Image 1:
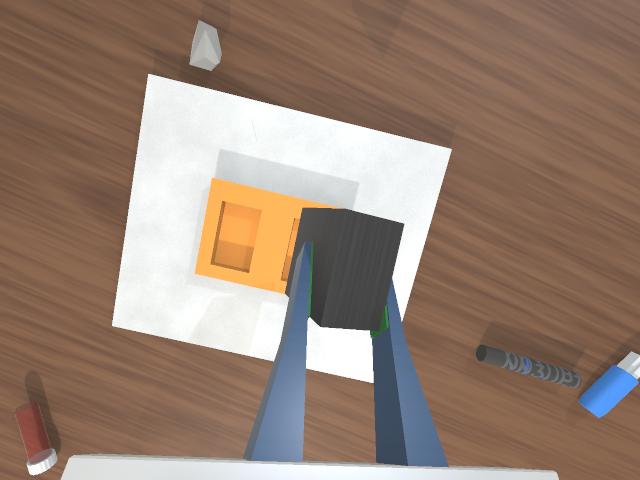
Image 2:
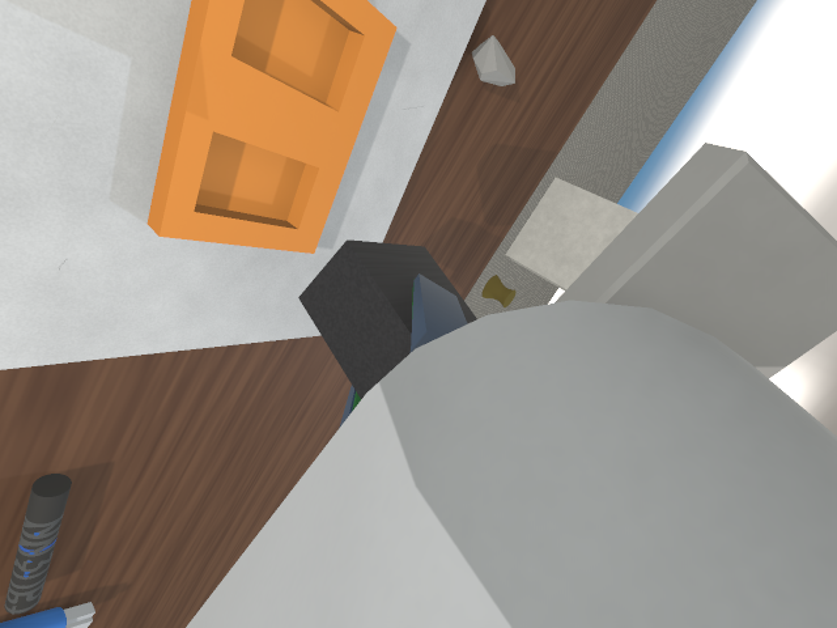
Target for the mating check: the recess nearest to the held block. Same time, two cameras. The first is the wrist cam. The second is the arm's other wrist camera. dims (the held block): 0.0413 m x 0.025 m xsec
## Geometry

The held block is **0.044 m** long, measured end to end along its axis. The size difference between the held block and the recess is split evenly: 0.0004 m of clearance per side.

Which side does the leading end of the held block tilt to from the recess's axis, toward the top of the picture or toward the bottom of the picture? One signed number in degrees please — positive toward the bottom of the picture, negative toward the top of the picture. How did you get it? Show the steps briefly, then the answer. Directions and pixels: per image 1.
Leading end at [317, 254]
30 mm back along its center line: [346, 266]
If it were straight, that would be at [317, 267]
The difference has a component of 0.2 px toward the bottom of the picture
At about 2.5 px/mm, that's 0.2 / 2.5 = 0.1 mm
Its back end leans asin(0.1 / 30) = 0° that way
=> 0
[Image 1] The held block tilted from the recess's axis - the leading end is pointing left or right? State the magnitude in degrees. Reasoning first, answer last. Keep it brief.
Leading end at [317, 254]
30 mm back along its center line: [346, 266]
If it were straight, that would be at [317, 267]
The difference has a component of 29.0 px right
At about 2.55 px/mm, that's 29.0 / 2.55 = 11.4 mm
Its back end leans asin(11.4 / 30) = 22° that way, so its leading end points left
=> 22° left
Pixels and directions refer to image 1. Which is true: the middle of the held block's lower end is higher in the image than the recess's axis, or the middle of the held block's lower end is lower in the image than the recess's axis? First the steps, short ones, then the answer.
Leading end at [317, 254], recess at [306, 254]
Gap along the axis ≈ 50.2 mm
Pushed straight in, it lands at [317, 242]
Its miss has a component of 11.7 px toward the top of the picture
Scale that way ≈ 1.53 px/mm
Offset = 11.7 / 1.53 = 7.6 mm
=> Higher
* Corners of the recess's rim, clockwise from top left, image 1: [294, 217], [333, 227], [318, 289], [280, 280]
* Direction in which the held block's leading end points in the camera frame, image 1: [-0.38, -0.14, 0.91]
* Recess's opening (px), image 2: [262, 187]
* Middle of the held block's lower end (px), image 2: [366, 269]
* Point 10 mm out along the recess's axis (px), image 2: [278, 199]
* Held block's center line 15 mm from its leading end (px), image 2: [391, 306]
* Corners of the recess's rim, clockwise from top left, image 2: [213, 131], [319, 167], [298, 229], [193, 211]
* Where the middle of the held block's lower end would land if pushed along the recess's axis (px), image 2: [279, 205]
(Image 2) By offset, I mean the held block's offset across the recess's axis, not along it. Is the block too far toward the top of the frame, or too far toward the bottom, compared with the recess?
Too far toward the bottom
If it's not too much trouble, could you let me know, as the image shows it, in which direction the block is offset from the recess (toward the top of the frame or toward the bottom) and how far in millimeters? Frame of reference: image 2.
Toward the bottom of the frame, 1.6 mm
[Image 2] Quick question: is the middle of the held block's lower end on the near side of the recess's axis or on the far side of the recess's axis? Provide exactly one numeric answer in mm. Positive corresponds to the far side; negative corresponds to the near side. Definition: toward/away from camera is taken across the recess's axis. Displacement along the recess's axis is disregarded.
10.2
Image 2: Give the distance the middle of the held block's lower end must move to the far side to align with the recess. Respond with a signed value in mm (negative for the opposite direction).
-10.2
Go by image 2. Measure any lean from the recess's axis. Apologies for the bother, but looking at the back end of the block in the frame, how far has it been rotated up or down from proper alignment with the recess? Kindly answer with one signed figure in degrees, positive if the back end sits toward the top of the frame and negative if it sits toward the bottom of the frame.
-19°
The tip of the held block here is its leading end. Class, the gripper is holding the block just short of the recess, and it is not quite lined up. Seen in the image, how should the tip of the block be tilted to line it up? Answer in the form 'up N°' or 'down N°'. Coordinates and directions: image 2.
down 19°
